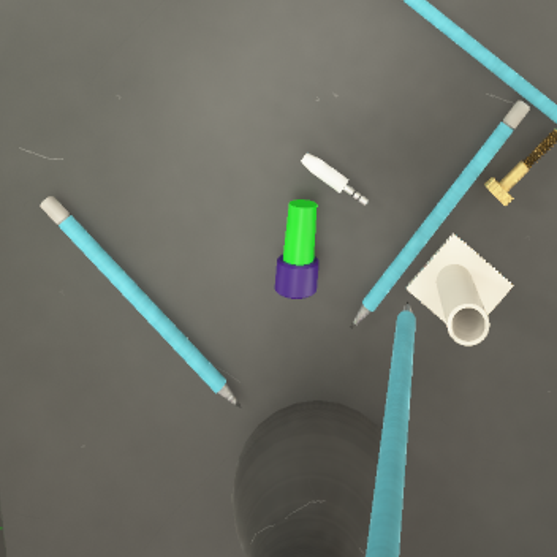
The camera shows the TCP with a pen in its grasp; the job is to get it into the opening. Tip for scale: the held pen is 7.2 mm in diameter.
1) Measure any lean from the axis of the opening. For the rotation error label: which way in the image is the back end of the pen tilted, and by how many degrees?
Left, 6°

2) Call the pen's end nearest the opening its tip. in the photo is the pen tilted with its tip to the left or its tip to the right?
right

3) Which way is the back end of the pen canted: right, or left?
It's canted left.

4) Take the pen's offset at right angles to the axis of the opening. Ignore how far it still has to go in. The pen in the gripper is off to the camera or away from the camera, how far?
To the camera, 19.9 mm.

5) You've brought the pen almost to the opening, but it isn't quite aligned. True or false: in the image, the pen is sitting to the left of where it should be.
True
